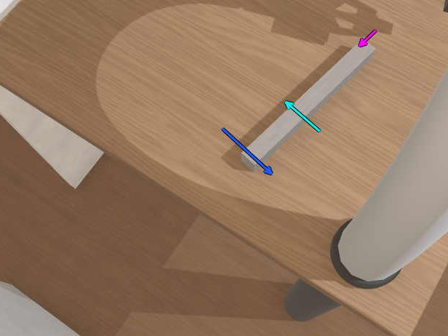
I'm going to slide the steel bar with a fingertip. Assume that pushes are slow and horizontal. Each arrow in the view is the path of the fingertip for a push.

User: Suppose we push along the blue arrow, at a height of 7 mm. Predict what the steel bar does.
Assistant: It slides, and turns counterclockwise by about 20° (seen from above).
